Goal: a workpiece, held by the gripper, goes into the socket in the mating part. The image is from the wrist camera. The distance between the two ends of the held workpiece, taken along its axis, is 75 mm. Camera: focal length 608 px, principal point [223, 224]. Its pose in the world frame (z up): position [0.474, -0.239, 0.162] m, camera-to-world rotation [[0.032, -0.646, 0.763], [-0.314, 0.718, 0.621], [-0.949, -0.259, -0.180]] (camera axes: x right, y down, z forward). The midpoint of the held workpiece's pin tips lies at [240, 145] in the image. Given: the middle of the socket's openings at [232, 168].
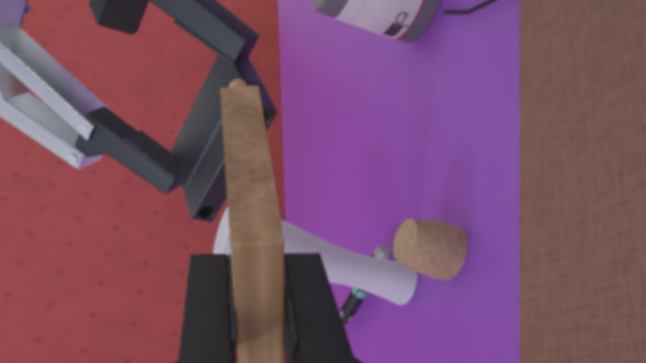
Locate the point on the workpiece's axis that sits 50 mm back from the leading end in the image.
[252, 256]
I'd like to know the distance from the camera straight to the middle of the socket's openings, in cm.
19.9 cm
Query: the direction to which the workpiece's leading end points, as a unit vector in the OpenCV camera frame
[-0.03, -0.64, 0.77]
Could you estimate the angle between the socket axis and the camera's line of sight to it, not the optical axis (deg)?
42°
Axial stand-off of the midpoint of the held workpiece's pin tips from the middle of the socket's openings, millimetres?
5 mm
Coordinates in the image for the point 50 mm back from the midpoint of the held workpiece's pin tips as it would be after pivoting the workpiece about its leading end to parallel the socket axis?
[292, 266]
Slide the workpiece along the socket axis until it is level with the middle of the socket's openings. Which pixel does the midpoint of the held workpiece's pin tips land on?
[237, 136]
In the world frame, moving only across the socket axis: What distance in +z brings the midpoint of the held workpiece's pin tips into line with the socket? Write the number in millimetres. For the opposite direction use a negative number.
-3
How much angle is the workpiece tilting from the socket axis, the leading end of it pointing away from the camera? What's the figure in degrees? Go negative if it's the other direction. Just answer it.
+9
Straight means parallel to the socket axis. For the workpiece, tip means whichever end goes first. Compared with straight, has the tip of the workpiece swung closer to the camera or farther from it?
farther
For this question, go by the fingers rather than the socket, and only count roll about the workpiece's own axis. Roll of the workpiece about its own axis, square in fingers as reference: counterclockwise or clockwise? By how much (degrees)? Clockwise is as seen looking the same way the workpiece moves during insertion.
Counterclockwise, 4°
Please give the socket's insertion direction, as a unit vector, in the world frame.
[0.96, 0.00, 0.28]
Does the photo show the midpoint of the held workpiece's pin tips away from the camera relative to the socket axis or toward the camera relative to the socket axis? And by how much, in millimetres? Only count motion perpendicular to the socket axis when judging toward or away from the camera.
Toward, 12 mm
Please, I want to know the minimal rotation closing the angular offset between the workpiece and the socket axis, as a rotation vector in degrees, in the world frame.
[0, -13, -2]
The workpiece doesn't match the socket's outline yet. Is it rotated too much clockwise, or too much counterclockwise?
It's rotated too much counterclockwise.
